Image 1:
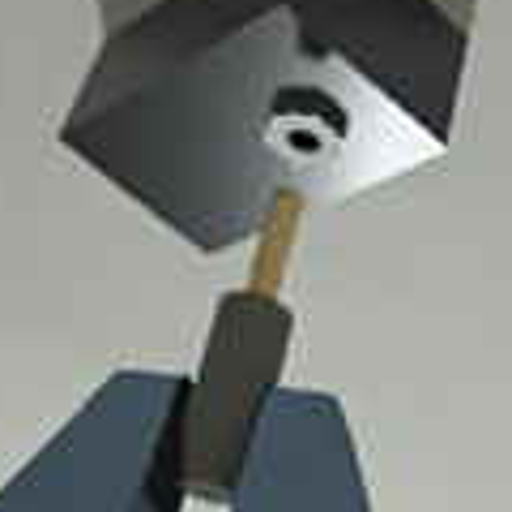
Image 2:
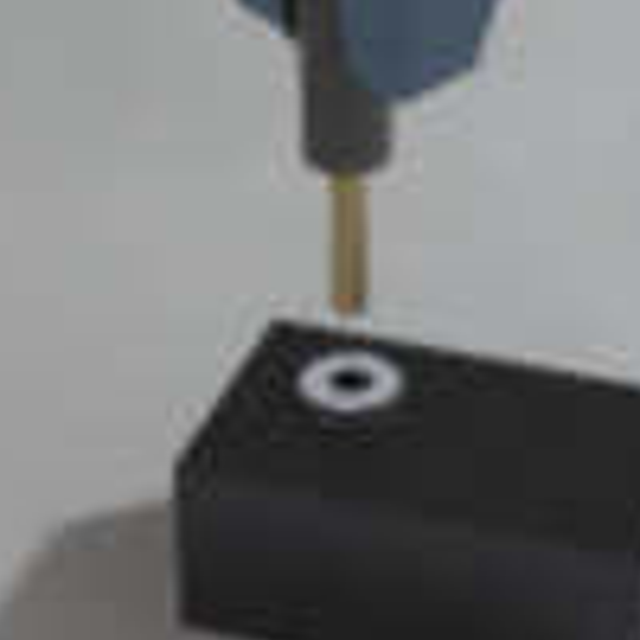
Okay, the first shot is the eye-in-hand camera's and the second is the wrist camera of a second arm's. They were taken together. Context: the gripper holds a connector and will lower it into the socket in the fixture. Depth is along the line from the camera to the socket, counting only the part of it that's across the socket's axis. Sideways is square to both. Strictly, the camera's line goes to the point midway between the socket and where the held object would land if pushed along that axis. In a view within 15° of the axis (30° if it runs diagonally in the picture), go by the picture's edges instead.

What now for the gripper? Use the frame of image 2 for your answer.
It's lined up and straight, so slide it straight in.
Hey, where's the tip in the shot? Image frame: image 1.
(290, 193)
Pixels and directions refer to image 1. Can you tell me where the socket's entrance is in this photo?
(304, 141)
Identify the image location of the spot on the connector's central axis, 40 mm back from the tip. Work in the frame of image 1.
(211, 479)
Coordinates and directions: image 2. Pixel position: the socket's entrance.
(350, 381)
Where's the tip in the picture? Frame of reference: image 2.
(349, 309)
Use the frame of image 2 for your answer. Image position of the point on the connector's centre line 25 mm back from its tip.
(346, 88)
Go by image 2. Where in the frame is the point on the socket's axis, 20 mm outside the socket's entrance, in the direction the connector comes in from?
(348, 212)
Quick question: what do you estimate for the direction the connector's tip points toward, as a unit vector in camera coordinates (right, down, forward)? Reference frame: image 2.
[0.02, 0.75, 0.66]
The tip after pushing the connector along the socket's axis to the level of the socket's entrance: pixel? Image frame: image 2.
(350, 380)
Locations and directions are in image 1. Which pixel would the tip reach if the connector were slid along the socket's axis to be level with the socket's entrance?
(305, 142)
